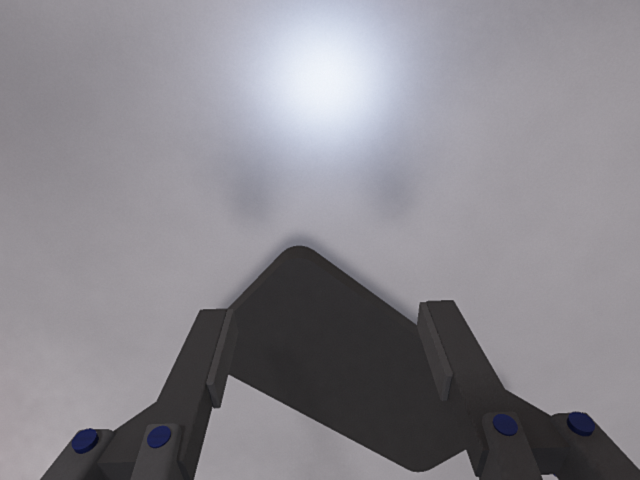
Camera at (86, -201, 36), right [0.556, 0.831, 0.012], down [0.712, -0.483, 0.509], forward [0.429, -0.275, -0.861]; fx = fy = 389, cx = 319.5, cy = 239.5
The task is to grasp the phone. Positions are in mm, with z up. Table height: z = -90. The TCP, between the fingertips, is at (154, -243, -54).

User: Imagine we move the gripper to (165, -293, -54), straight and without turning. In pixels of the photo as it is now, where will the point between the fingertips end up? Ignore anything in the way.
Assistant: (224, 397)

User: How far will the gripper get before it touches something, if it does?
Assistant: All the way

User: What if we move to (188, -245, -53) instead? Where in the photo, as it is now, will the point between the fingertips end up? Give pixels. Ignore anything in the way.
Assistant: (373, 382)

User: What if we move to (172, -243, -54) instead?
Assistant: (357, 352)
